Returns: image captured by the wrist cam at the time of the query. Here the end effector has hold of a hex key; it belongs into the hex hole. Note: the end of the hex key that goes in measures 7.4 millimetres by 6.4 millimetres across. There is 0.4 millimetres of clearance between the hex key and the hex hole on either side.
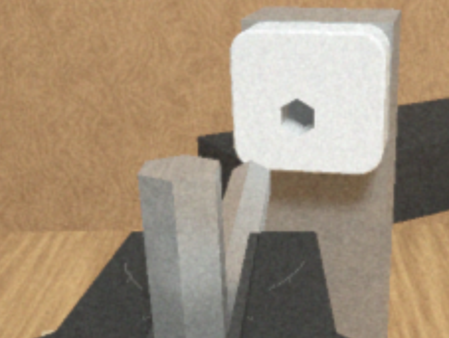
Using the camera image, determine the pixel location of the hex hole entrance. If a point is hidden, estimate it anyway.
(297, 117)

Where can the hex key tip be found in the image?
(251, 179)

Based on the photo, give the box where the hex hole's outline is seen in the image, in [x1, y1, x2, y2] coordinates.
[280, 99, 314, 136]

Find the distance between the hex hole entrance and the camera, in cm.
17.3 cm

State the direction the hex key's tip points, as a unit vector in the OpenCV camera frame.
[0.00, -0.44, 0.90]

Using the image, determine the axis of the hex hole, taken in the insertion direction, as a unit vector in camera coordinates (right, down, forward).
[0.17, -0.43, 0.89]

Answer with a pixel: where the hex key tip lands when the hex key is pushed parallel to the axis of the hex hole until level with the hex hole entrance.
(290, 128)

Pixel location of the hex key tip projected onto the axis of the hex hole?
(259, 166)

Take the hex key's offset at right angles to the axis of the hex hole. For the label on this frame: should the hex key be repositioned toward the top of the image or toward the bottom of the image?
Top

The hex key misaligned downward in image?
Yes

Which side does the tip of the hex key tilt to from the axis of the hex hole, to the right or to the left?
left
